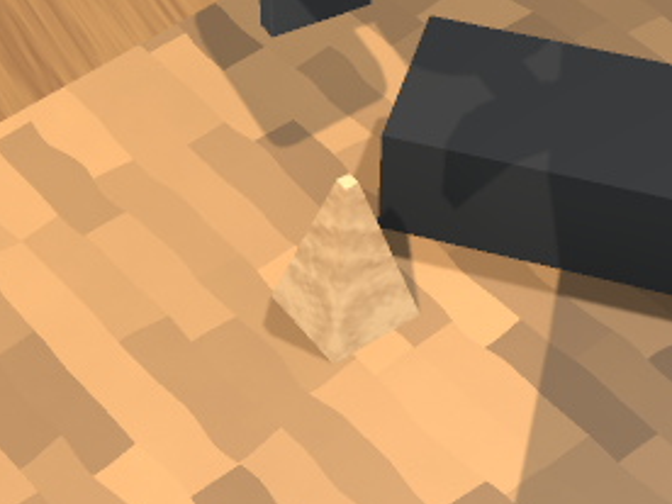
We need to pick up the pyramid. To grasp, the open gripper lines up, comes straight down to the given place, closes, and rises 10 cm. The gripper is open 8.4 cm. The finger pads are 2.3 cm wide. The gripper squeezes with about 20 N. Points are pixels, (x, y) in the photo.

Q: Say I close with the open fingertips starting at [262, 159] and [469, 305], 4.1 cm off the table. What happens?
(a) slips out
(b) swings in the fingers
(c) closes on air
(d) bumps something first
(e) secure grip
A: e
